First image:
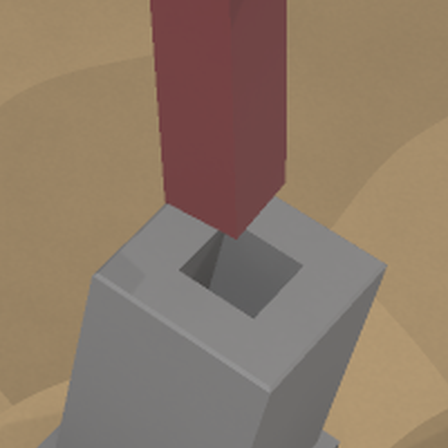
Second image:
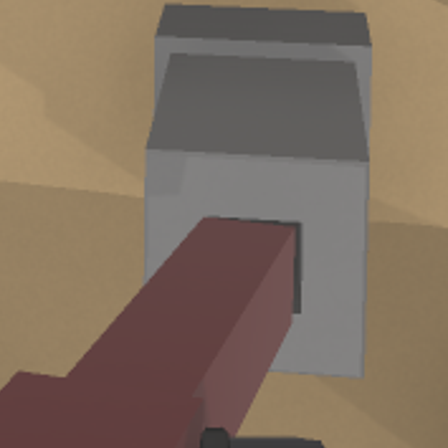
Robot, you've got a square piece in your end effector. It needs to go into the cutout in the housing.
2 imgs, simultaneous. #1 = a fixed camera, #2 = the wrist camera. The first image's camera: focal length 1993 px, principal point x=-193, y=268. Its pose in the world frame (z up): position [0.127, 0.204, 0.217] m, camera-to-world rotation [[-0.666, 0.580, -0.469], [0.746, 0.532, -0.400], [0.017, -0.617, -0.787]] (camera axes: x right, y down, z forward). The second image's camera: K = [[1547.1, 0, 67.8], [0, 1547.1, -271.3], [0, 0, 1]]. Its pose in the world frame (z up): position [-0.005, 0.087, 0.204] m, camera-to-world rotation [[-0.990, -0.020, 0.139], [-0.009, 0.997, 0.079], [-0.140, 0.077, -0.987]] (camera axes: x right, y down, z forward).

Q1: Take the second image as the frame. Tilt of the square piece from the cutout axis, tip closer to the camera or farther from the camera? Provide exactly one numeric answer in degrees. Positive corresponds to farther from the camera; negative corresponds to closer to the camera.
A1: 8
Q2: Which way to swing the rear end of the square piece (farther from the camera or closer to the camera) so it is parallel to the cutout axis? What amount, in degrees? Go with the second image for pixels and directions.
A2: farther, 8°
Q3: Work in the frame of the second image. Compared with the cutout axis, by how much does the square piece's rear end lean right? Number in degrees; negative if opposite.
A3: -9
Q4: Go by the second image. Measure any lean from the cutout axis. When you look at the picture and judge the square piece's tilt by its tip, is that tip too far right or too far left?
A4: The tip is too far right.
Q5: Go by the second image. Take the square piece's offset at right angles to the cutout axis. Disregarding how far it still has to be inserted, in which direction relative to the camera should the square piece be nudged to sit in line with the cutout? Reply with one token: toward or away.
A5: away
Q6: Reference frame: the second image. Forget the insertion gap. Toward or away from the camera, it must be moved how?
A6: Away from the camera
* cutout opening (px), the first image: x=241, y=267
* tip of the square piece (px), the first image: x=225, y=194
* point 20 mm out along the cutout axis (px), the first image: x=279, y=142
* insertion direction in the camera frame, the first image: [-0.02, 0.62, 0.79]
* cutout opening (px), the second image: x=254, y=265
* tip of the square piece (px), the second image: x=248, y=268
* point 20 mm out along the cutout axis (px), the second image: x=249, y=360
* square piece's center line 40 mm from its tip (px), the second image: x=146, y=422
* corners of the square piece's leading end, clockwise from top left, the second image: x=204, y=215, x=295, y=226, x=292, y=321, x=201, y=309
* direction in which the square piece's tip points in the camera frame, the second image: [0.29, 0.06, 0.96]
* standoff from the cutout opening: 10 mm
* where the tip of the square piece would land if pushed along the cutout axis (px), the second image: x=250, y=228
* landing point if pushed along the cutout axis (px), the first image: x=209, y=251
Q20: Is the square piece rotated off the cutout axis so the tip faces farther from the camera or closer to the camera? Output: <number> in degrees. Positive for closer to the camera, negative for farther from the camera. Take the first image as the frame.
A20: -5
